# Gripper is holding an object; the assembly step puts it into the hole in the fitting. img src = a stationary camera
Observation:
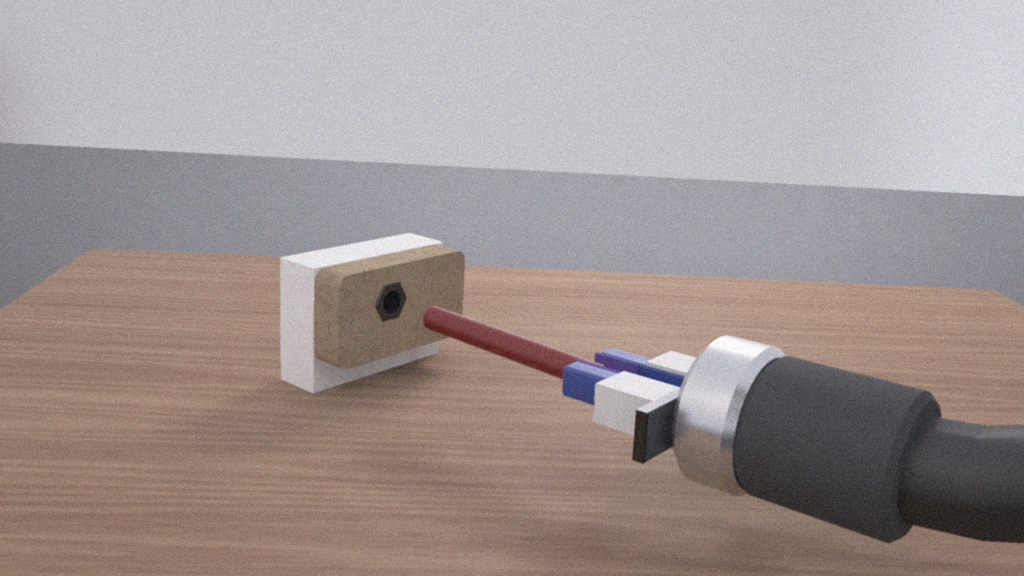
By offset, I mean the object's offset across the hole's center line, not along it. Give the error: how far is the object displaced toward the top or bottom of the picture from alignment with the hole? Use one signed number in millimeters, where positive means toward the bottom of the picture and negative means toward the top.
+1.3 mm

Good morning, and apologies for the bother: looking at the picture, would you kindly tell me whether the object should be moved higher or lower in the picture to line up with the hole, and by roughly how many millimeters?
Higher, by 1.3 mm

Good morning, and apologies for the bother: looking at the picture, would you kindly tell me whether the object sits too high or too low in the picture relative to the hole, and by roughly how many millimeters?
Too low, by 1.3 mm

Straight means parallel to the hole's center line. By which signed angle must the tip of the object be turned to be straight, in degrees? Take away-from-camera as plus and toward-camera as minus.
-3°
